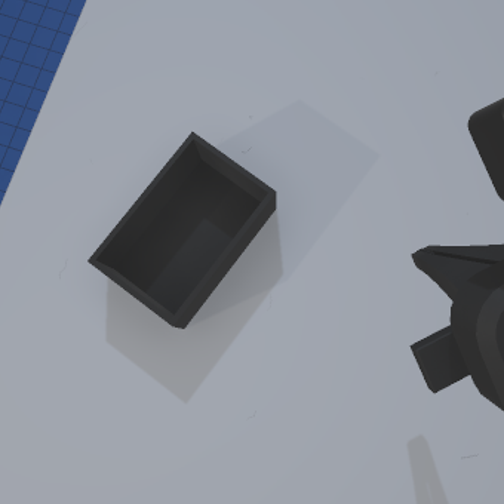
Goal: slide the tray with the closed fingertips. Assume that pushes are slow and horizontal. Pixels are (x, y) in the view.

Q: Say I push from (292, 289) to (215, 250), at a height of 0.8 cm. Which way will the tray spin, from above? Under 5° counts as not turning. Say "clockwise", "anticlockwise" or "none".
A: none
